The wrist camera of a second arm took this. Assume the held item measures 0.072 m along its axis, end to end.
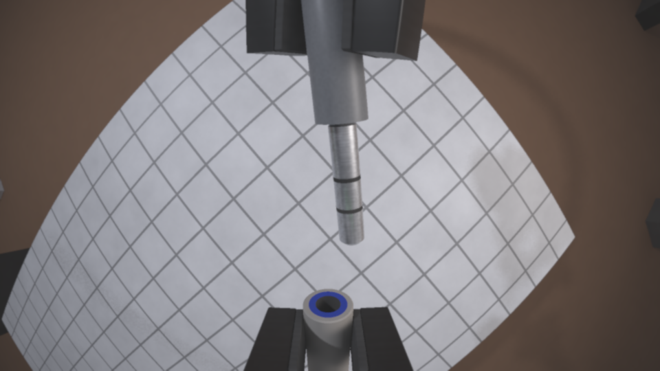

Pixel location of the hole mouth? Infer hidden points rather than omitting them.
(328, 304)
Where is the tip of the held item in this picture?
(352, 241)
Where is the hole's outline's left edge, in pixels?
(315, 303)
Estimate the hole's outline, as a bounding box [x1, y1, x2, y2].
[315, 295, 340, 312]
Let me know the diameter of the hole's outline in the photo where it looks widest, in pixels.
25 px
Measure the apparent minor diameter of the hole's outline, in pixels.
17 px
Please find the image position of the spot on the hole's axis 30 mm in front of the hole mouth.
(327, 206)
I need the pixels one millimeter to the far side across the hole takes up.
2.4
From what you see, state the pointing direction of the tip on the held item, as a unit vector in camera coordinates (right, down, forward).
[0.10, 0.94, 0.33]
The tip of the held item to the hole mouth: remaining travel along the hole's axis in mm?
19.2 mm
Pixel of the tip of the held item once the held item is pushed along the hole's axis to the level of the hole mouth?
(349, 297)
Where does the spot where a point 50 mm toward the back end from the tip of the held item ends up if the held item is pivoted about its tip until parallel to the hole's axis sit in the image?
(356, 28)
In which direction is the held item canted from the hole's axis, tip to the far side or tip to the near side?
near side
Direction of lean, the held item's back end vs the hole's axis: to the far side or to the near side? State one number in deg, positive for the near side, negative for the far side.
-2
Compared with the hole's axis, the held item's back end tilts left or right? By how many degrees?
left, 6°
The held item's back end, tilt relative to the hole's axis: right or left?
left
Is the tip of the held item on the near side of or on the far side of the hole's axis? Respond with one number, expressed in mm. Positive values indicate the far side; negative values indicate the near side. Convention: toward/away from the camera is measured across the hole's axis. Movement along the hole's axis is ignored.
3.0
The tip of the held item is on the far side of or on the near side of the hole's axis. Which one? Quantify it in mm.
far side, 3.0 mm
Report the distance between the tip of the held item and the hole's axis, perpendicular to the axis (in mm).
6.7 mm
